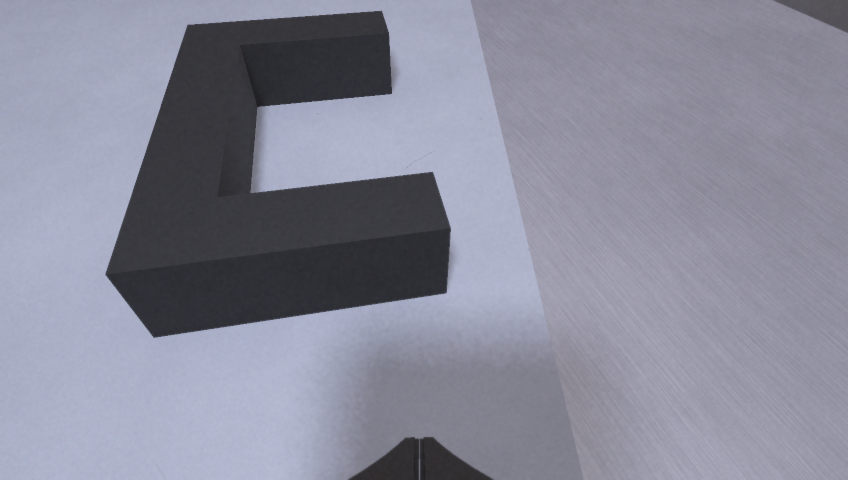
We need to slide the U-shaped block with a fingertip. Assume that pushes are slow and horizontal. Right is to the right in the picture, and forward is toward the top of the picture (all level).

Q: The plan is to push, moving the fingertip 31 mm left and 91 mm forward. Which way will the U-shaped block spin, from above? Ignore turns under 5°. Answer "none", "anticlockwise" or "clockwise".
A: anticlockwise

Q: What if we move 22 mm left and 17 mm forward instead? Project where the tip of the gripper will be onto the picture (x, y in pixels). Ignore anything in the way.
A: [336, 394]
